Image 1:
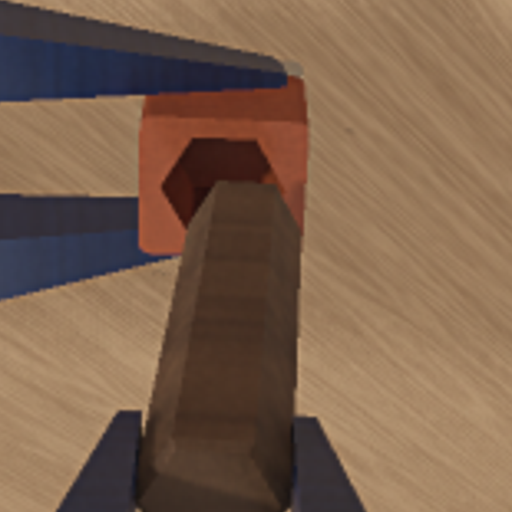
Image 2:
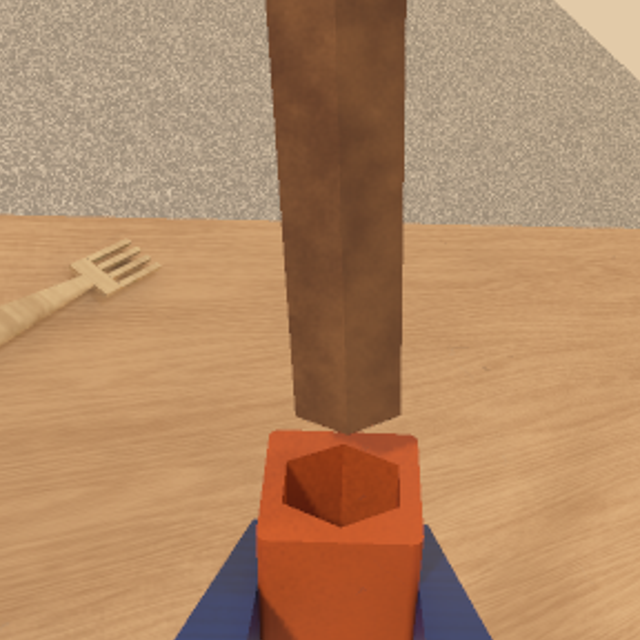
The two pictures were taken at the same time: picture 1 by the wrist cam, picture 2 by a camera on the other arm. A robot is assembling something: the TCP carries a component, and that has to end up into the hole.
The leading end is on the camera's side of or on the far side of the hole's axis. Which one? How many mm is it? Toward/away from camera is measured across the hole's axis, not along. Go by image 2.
Far side, 3 mm
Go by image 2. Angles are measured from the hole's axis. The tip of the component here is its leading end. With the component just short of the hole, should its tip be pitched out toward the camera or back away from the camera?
Out toward the camera
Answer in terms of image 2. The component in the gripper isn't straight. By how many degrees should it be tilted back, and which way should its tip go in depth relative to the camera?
3°, tip toward the camera
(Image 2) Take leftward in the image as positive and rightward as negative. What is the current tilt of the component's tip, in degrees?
-3°
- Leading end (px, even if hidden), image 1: (245, 226)
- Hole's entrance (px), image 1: (222, 189)
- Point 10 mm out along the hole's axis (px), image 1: (221, 218)
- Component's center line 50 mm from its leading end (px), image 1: (224, 395)
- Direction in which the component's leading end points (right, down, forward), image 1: [0.01, -0.45, 0.89]
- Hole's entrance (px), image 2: (342, 483)
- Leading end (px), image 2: (348, 402)
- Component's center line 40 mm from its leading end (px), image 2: (340, 105)
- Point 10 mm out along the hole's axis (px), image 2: (344, 424)
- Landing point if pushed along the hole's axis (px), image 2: (346, 469)
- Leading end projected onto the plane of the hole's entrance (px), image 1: (245, 193)
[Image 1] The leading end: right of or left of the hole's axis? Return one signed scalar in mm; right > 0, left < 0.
3
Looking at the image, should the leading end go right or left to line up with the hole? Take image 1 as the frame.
Left
